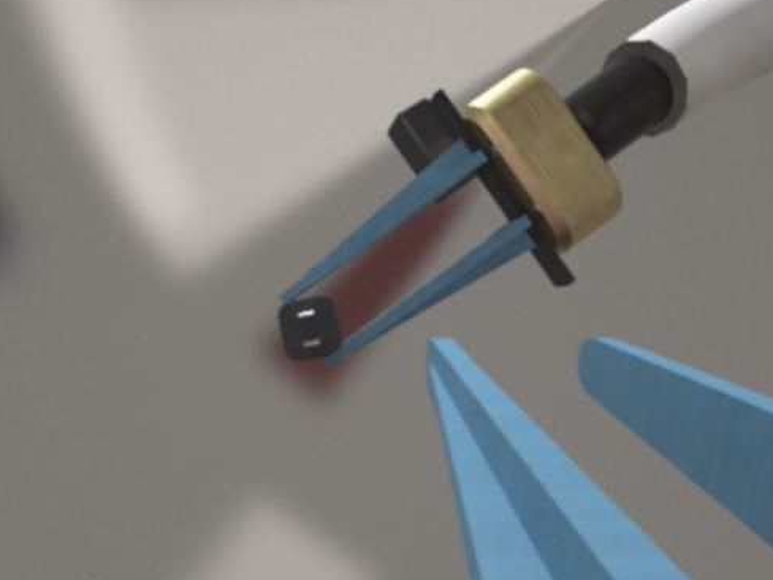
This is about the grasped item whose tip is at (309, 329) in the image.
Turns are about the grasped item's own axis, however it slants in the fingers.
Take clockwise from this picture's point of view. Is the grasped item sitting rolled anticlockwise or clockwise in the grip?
Clockwise

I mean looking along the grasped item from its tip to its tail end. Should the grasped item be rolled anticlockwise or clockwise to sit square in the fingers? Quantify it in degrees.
24.1° anticlockwise
